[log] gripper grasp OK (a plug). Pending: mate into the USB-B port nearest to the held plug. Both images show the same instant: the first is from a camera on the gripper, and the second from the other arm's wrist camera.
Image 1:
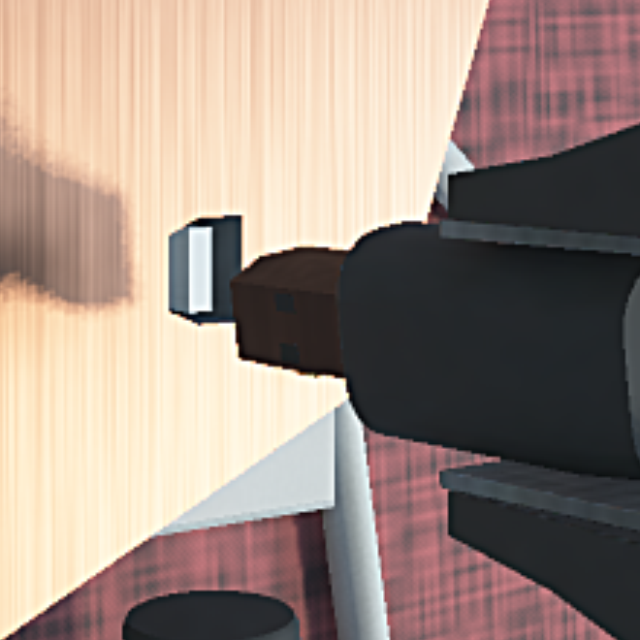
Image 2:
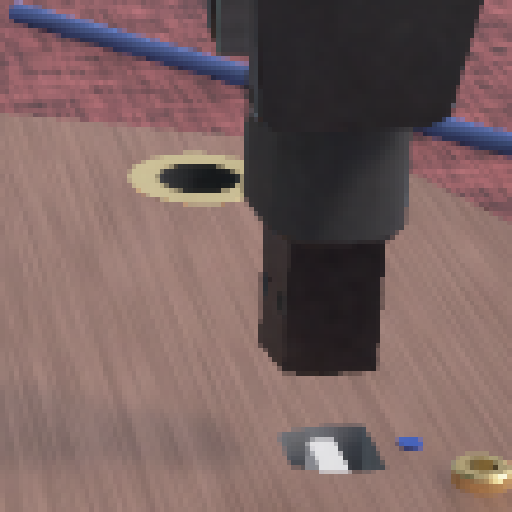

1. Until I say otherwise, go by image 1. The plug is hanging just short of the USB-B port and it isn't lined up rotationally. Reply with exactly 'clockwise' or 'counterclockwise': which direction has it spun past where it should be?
counterclockwise
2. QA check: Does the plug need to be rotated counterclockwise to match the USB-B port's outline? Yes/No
No
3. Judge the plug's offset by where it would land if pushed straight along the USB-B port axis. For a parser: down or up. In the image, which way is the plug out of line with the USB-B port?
down
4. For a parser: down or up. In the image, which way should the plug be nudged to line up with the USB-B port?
up
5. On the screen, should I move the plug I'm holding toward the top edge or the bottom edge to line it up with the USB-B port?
top
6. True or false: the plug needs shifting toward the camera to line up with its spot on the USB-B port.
False
